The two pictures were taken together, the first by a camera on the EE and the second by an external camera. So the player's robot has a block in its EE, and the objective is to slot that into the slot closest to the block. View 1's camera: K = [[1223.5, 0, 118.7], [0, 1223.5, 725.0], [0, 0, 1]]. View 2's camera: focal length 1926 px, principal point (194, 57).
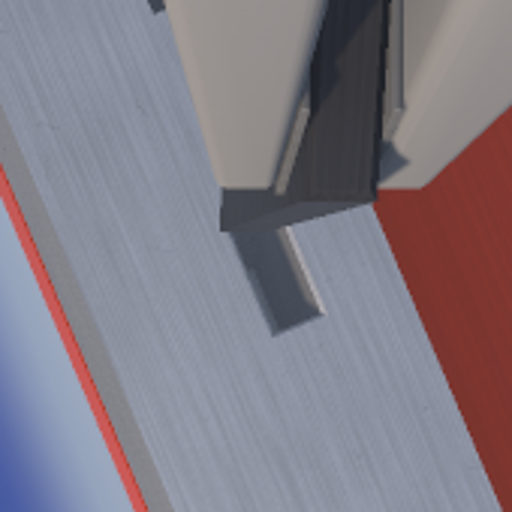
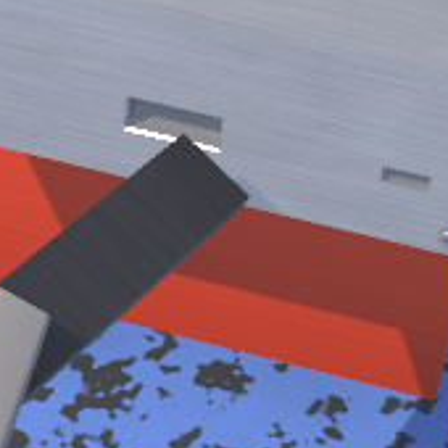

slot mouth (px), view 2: (173, 124)
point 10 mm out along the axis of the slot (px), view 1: (282, 241)
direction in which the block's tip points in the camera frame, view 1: [-0.02, -0.34, 0.94]
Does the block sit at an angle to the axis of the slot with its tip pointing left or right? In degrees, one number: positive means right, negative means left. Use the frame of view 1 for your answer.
-6
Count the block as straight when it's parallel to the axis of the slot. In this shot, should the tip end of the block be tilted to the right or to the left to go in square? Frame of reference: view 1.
It should be tilted to the right.
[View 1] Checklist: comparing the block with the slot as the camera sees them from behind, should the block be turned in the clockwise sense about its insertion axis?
No
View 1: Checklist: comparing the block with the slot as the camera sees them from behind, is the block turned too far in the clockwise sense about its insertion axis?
Yes
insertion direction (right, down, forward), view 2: [0.25, -0.61, 0.75]
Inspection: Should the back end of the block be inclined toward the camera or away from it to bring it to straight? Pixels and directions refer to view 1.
The back end should be inclined 19° away from the camera.
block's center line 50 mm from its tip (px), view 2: (69, 293)
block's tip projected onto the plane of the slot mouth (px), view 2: (227, 130)
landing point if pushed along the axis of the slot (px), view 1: (235, 203)
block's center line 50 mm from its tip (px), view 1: (295, 127)
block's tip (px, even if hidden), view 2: (211, 172)
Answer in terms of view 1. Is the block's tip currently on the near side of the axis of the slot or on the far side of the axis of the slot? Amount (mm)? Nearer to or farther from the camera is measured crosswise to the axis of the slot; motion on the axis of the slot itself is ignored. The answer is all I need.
far side, 8.0 mm
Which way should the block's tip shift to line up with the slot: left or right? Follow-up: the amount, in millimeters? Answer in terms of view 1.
right, 8.7 mm
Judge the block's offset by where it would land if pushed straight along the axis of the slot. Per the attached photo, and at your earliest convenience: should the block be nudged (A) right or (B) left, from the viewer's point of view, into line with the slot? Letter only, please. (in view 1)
A
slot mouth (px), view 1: (274, 265)
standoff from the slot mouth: 13.6 mm
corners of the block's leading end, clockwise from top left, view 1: (229, 103), (263, 103), (258, 226), (225, 225)
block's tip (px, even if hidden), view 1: (244, 165)
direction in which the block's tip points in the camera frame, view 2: [0.54, -0.41, 0.74]
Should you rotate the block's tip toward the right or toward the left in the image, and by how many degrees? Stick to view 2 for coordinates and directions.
Toward the left, 20°
